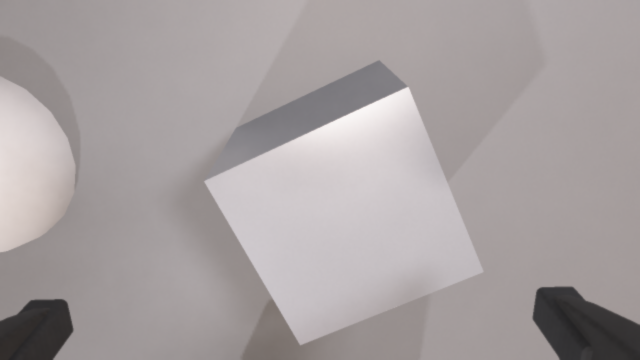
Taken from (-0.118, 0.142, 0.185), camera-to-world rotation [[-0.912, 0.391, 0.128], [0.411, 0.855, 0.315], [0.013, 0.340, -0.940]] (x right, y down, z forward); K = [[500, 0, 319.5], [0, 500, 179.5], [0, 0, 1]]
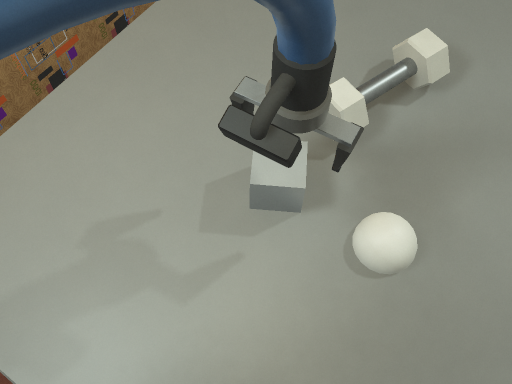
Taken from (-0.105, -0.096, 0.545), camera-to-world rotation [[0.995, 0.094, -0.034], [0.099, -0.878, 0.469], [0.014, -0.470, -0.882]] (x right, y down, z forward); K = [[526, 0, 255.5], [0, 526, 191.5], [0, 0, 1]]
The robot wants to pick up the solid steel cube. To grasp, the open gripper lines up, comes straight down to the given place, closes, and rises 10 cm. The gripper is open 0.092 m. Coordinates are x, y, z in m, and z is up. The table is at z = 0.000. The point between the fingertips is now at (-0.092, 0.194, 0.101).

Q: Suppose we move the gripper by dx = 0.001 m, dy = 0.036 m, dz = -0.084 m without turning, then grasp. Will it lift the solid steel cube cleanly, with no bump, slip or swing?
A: No

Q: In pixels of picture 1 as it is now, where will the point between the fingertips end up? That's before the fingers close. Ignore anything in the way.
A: (344, 254)

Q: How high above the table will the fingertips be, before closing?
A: 0.017 m
